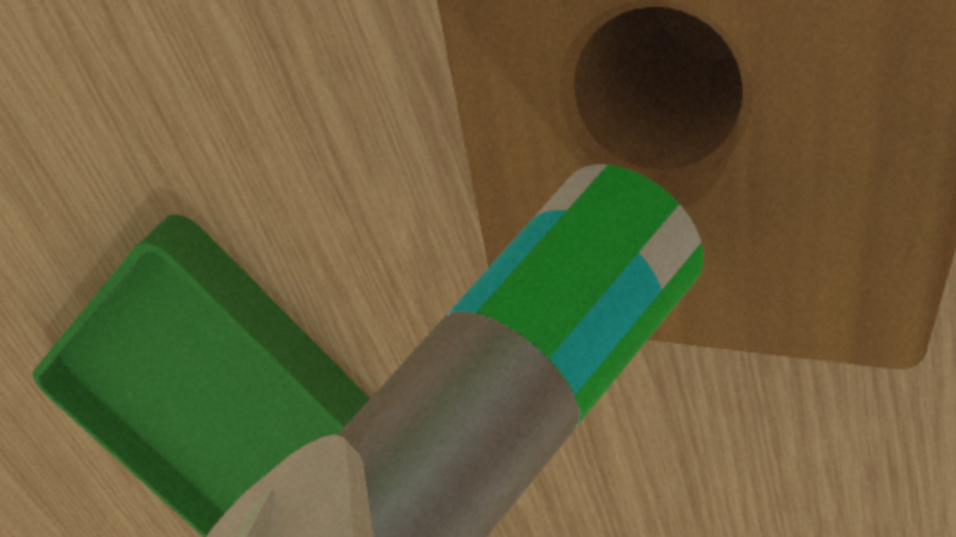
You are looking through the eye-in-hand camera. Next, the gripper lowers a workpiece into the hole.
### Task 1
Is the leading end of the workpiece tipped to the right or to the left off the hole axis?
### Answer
right
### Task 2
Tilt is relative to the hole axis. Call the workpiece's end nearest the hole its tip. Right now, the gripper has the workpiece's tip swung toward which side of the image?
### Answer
Right
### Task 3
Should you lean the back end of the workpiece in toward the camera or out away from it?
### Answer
toward
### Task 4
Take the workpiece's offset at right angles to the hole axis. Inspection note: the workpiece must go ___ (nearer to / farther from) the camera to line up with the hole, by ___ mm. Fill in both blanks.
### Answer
Nearer to, 10.0 mm
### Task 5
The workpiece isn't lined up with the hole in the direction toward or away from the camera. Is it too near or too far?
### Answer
Too far
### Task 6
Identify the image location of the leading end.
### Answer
(631, 229)
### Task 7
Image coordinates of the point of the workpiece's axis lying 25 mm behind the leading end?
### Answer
(516, 364)
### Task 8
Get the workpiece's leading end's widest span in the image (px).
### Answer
162
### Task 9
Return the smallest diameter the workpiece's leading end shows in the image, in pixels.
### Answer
101
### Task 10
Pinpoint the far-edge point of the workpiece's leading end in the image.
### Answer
(607, 270)
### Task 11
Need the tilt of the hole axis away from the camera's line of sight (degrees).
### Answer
32
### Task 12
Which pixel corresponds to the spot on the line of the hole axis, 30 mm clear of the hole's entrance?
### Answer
(564, 230)
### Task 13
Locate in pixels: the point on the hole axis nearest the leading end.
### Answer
(621, 143)
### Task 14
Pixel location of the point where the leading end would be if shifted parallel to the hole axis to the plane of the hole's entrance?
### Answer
(659, 183)
